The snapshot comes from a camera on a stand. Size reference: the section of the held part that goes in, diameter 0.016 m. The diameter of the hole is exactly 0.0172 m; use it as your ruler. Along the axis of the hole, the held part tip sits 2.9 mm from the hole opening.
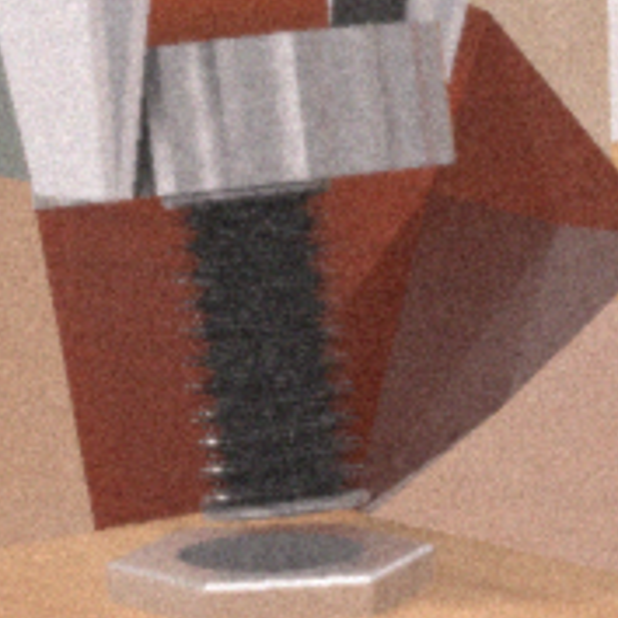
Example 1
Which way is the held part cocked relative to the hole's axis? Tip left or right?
right
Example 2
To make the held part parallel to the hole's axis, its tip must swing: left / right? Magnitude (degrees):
left, 5°
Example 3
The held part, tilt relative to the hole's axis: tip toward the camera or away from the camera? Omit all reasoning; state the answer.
toward
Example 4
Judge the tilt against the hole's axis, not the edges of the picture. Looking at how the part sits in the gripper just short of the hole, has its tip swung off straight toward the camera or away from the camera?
Its tip has swung 8° toward the camera.
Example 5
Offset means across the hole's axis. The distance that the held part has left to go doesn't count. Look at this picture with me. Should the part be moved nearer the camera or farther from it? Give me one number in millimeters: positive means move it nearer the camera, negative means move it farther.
+3.9 mm
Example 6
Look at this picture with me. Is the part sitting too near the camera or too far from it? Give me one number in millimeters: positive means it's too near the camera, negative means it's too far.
-3.9 mm
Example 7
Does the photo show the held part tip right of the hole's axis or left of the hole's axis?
right
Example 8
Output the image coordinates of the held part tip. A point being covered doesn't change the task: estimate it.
[286, 512]
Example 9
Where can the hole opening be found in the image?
[271, 552]
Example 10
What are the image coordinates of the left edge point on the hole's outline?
[176, 555]
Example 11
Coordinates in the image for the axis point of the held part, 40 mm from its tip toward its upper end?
[231, 72]
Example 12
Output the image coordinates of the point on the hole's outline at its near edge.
[271, 572]
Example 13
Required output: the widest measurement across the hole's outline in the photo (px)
190 px
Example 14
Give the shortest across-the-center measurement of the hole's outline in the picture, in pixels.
39 px
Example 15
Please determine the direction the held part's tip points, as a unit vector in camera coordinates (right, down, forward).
[0.11, 0.99, 0.13]
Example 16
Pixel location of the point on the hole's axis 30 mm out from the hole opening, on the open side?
[258, 223]
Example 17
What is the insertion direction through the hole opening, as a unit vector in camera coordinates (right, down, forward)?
[0.01, 0.97, 0.25]
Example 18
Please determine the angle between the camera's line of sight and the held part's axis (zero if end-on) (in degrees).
86°
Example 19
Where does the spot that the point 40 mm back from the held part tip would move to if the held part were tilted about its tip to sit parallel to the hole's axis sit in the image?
[270, 72]
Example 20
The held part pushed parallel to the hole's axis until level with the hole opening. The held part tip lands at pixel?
[287, 543]
